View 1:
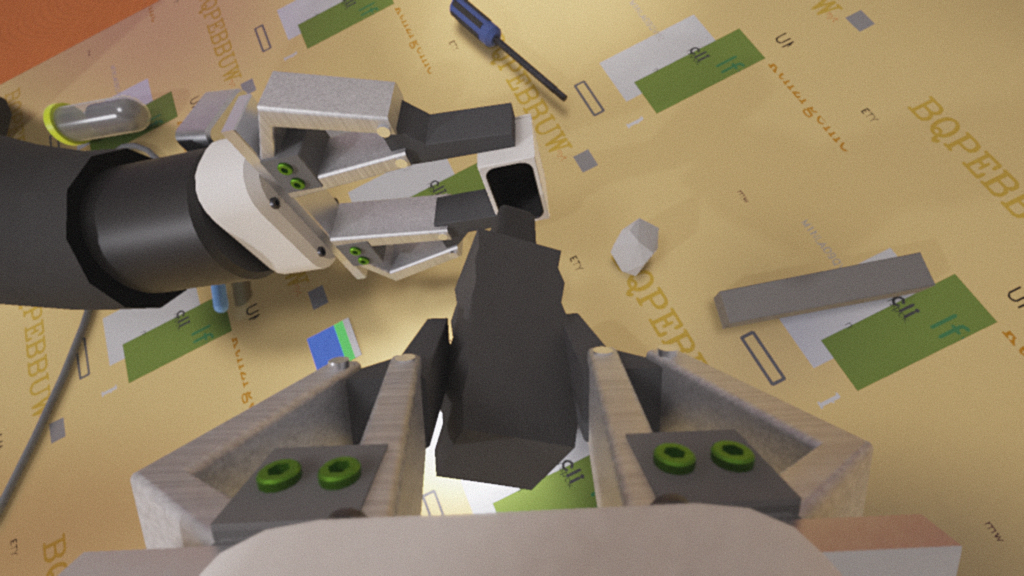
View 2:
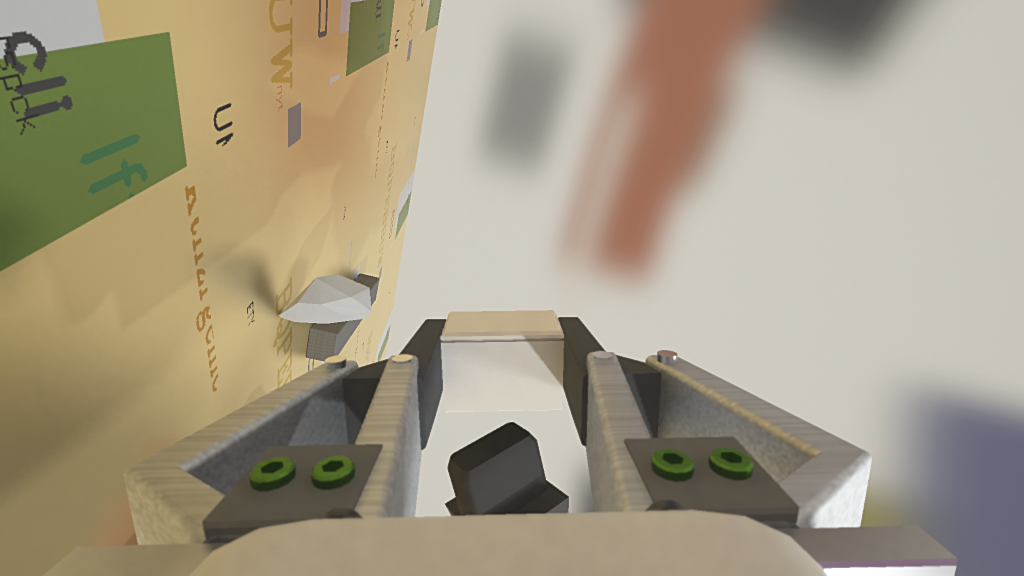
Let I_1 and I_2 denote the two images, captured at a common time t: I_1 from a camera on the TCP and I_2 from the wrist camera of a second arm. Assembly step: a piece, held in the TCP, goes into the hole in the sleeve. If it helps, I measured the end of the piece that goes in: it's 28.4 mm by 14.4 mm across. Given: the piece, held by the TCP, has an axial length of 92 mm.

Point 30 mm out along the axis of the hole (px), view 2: [504, 474]
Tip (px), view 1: [506, 232]
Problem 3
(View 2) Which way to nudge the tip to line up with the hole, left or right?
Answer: Right
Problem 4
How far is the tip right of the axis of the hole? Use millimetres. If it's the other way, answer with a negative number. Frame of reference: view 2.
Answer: -4.4
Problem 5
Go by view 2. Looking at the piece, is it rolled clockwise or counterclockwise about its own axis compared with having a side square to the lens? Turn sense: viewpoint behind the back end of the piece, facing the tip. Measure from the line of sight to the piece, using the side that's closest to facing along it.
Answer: Clockwise
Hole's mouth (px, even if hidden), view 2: [503, 394]
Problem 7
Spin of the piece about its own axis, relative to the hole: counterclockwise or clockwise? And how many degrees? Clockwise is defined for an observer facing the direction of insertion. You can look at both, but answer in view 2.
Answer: Clockwise, 32 deg
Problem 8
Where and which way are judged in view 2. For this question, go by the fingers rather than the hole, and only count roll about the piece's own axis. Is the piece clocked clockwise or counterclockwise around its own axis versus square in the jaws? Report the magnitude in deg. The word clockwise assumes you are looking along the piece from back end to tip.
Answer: Clockwise, 20 deg
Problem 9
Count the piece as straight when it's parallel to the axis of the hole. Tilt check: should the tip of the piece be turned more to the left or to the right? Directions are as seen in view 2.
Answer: right
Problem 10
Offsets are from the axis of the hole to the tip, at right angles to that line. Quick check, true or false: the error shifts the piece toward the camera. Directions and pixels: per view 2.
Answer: True
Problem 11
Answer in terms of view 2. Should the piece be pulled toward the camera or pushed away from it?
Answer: pushed
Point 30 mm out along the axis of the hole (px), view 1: [519, 255]
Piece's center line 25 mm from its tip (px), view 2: [507, 508]
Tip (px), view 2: [490, 444]
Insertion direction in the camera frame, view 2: [-0.01, -0.97, -0.25]
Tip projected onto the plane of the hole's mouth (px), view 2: [489, 403]
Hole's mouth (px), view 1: [516, 195]
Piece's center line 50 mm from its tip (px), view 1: [504, 332]
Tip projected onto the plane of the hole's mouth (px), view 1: [505, 204]
